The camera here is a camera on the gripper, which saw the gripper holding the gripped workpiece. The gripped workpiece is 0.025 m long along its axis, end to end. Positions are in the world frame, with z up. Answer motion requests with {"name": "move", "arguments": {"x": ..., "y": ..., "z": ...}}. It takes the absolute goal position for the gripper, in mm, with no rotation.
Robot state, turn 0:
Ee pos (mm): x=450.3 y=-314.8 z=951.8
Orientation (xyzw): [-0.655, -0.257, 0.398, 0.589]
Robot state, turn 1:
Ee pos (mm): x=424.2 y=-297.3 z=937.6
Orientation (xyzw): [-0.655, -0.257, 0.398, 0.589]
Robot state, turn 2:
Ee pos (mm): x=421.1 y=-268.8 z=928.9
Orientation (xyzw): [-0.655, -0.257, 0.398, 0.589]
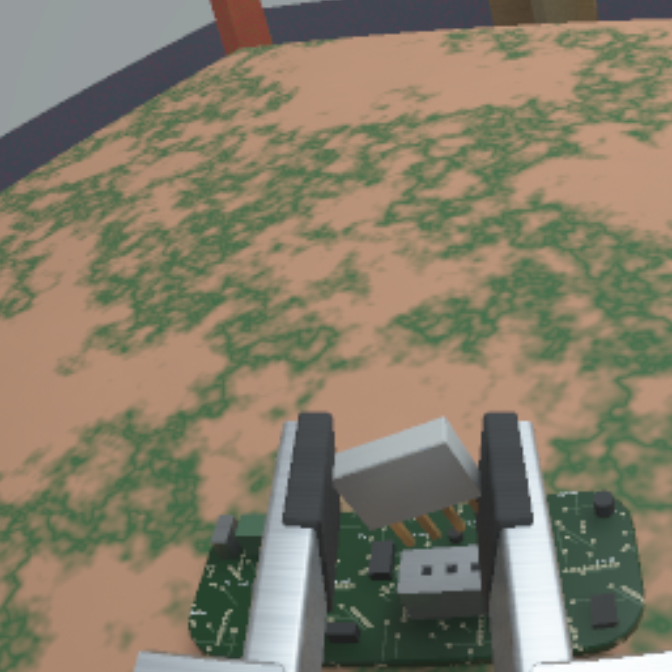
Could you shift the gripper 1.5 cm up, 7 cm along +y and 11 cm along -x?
{"name": "move", "arguments": {"x": 311.1, "y": -198.8, "z": 943.9}}
